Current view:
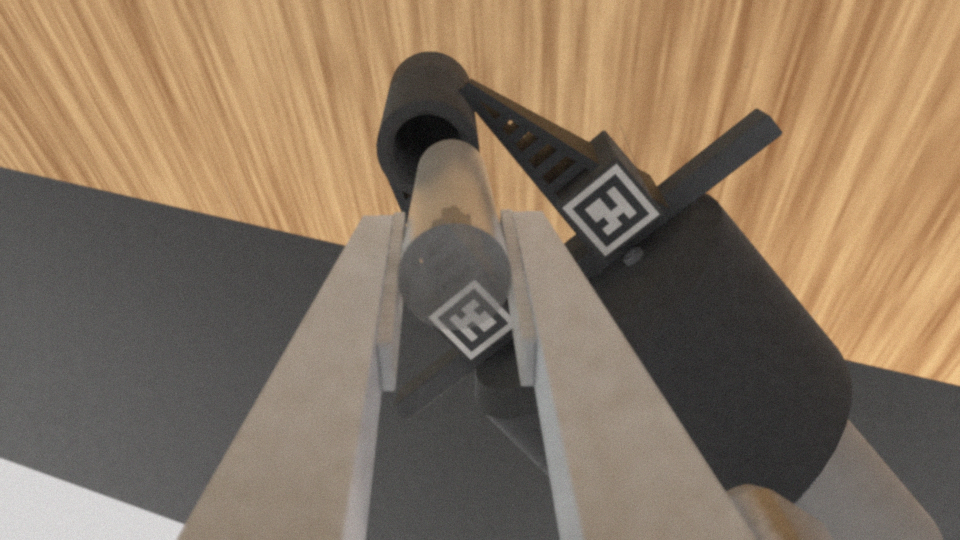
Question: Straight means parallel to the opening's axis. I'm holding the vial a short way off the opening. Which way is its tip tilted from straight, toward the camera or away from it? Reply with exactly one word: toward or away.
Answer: away
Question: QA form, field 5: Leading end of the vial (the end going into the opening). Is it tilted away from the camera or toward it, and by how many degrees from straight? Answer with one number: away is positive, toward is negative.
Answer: 9.7°
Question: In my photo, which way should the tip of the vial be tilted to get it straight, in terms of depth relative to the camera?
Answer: Toward the camera
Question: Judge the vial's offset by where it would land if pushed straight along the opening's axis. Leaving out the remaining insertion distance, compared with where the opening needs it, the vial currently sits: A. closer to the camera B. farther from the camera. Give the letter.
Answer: B
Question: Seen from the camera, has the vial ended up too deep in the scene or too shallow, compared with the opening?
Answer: Too deep
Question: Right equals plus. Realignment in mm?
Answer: -5 mm
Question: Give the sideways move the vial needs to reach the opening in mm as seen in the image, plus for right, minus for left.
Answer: -5 mm
